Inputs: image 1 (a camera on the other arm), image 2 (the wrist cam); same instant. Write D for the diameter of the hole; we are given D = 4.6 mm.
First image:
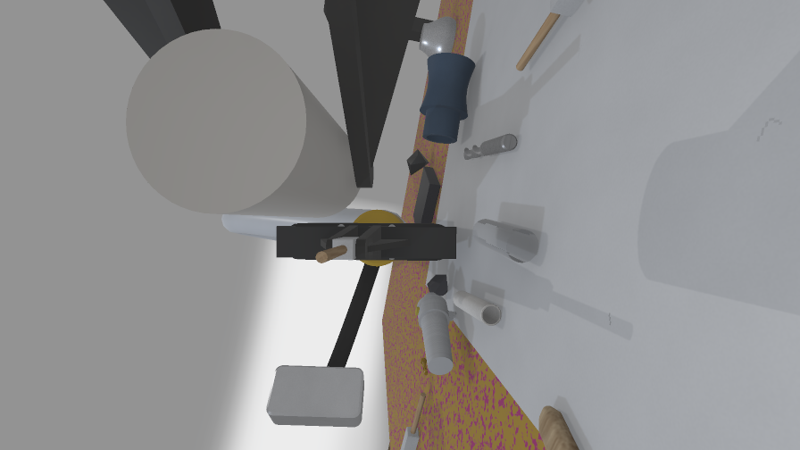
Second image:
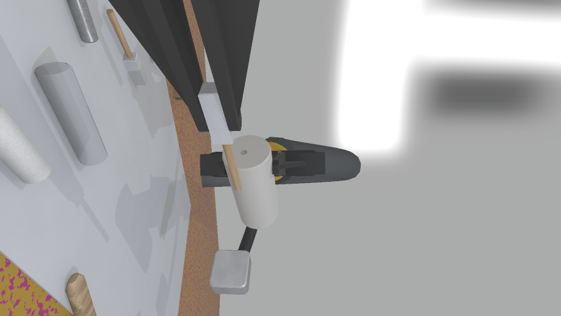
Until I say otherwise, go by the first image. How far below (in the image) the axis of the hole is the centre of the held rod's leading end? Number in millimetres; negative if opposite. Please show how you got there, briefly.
Tip at (321, 257), hole at (322, 175)
Gap along the axis ≈ 0.1 mm
Pushed straight in, it lands at (321, 257)
Its miss has a component of 82.1 px down in the image
Scale that way ≈ 2.77 px/mm
Offset = 82.1 / 2.77 = 29.6 mm
=> 29.6
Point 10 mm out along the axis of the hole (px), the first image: (329, 178)
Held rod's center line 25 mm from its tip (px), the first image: (335, 252)
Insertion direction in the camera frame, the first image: [-0.05, 0.01, -1.00]
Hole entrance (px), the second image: (243, 152)
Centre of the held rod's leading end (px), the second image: (238, 187)
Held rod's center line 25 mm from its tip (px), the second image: (230, 159)
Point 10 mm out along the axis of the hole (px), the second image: (241, 141)
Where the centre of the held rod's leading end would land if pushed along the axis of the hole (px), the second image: (238, 187)

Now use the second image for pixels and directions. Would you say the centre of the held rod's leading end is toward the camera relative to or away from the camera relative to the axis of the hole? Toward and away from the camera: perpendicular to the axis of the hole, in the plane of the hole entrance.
Toward
